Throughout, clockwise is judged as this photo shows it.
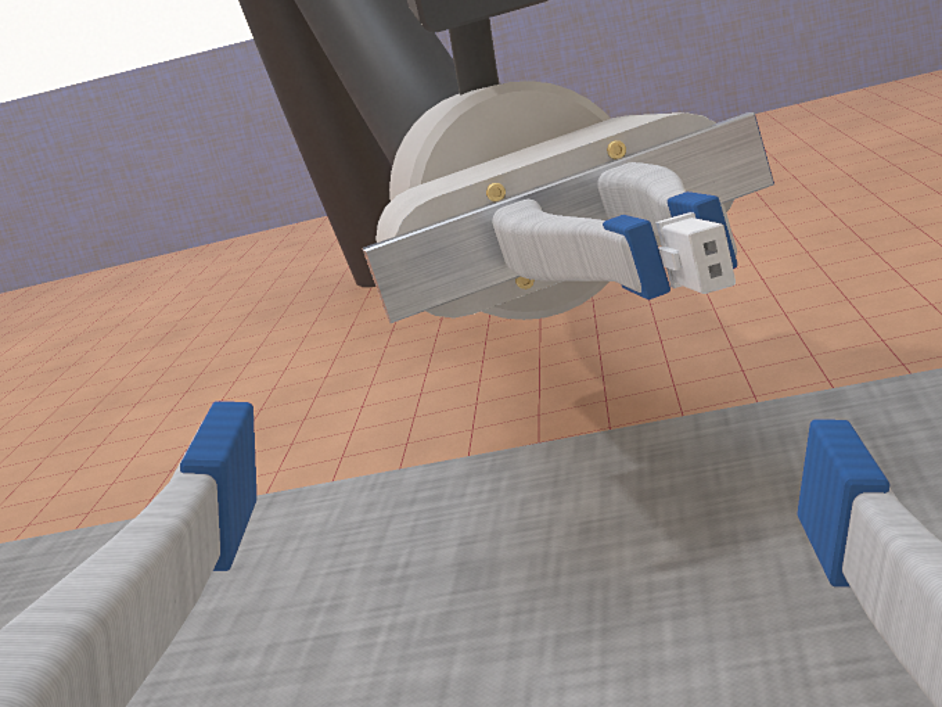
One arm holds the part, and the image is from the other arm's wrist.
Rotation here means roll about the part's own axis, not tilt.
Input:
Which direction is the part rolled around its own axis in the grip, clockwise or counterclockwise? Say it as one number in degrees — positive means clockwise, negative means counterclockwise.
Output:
+4
